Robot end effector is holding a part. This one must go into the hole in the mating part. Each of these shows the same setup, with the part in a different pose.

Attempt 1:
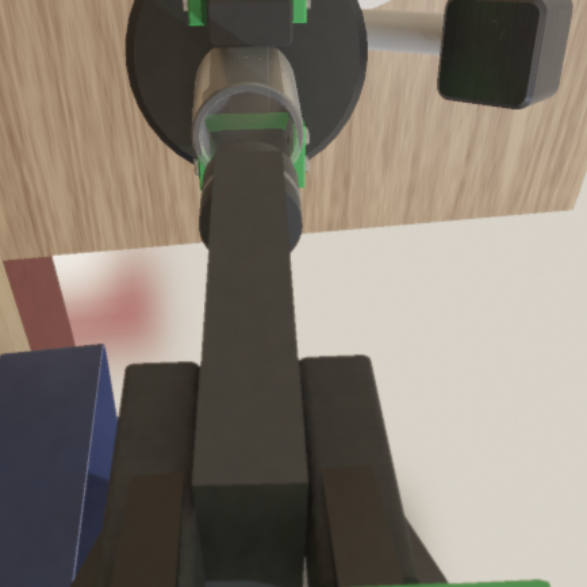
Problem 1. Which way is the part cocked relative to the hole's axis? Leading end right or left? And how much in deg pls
right, 1 deg
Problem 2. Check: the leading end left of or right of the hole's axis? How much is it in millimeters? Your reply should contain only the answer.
0.0 mm
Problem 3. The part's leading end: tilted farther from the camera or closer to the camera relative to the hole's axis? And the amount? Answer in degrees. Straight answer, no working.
0 deg
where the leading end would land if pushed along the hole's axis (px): (248, 138)

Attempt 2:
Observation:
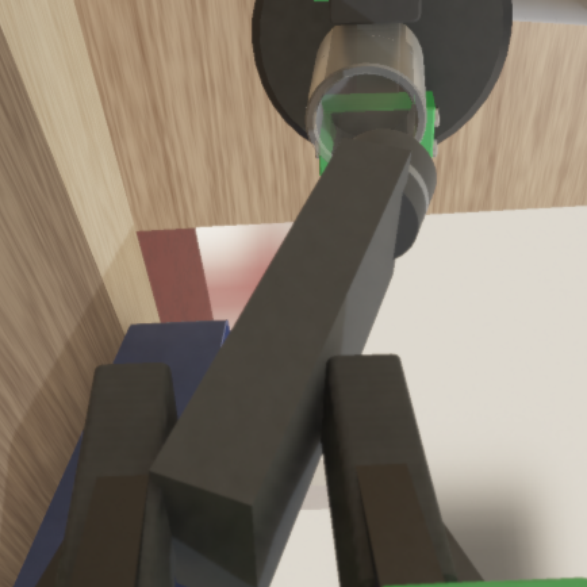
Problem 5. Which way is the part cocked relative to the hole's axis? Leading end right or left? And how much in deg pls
right, 14 deg
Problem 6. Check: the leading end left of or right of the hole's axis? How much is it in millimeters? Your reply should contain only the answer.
right, 4.5 mm
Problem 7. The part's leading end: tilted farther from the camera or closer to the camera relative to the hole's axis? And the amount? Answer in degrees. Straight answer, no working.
closer, 1 deg
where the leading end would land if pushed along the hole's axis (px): (388, 133)

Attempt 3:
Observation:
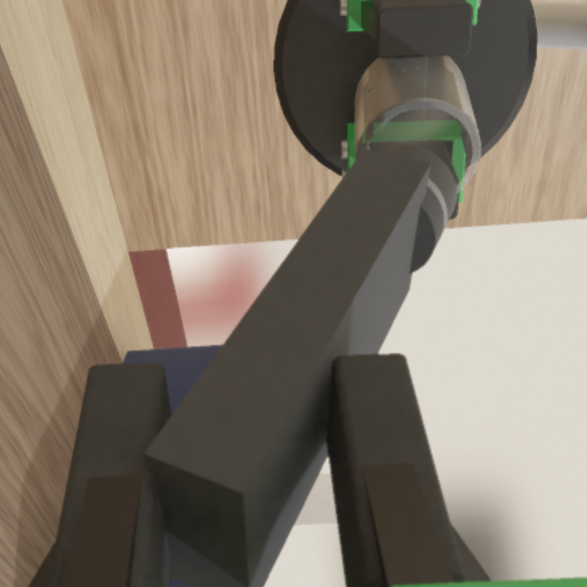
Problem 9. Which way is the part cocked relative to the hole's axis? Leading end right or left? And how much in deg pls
right, 20 deg
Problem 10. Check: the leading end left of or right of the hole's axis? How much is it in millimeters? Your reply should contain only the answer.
left, 2.2 mm
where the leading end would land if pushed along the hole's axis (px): (405, 163)

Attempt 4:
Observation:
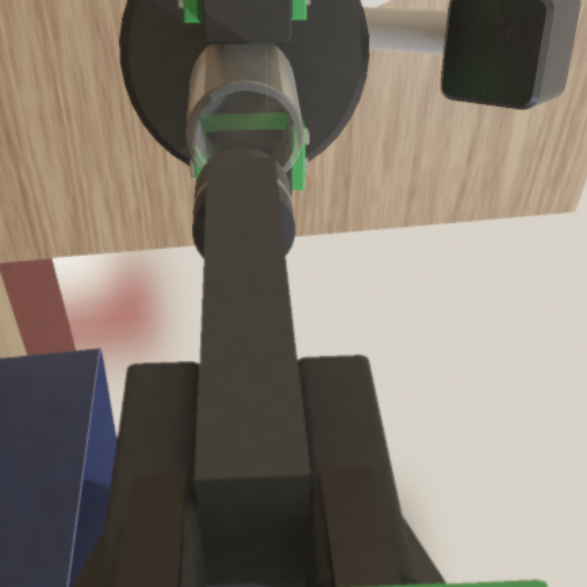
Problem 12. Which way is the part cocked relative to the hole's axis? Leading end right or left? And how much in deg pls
0 deg
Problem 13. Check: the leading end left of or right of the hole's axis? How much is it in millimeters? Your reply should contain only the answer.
left, 0.9 mm
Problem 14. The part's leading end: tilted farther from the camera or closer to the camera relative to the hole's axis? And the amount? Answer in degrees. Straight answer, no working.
farther, 2 deg
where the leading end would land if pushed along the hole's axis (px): (241, 159)
